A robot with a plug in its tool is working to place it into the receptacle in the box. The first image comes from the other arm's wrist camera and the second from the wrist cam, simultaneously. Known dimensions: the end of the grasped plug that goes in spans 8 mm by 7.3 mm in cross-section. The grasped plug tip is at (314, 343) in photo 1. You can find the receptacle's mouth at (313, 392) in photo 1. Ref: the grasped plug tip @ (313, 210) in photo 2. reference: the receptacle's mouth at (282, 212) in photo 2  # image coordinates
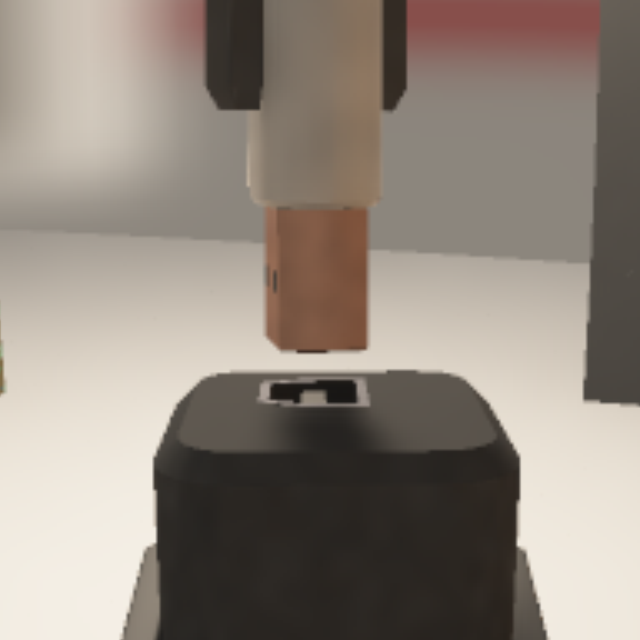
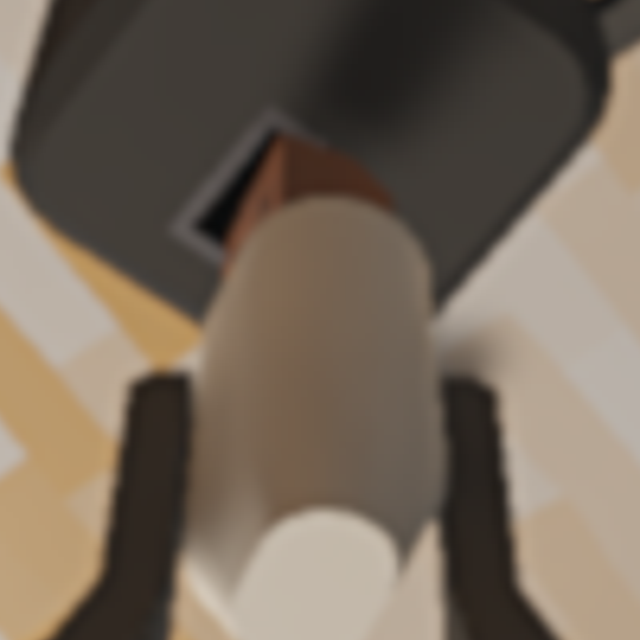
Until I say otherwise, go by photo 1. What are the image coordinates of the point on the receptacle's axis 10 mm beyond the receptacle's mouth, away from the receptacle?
(313, 280)

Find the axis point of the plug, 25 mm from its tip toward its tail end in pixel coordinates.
(313, 46)

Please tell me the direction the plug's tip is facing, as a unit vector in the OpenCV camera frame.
[0.00, 0.98, 0.19]

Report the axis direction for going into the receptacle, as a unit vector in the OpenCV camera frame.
[0.00, 0.98, 0.19]

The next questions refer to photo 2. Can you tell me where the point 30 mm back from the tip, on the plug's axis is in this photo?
(313, 502)

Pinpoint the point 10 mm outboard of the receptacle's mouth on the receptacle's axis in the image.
(280, 292)

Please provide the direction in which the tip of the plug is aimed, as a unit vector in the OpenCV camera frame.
[0.00, -0.34, 0.94]

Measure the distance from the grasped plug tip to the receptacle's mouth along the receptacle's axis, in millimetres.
5.0 mm

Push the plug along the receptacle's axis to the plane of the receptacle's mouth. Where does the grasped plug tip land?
(313, 173)

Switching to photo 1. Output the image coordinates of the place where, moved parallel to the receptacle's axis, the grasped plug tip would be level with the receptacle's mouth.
(314, 401)

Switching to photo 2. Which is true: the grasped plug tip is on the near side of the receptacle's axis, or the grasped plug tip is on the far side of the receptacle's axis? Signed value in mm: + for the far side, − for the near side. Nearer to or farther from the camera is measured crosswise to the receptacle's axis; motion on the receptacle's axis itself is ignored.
-2.6

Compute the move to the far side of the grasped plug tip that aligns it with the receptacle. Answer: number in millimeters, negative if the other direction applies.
2.6

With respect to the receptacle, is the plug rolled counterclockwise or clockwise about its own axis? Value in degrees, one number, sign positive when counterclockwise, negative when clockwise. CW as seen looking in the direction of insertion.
12.7
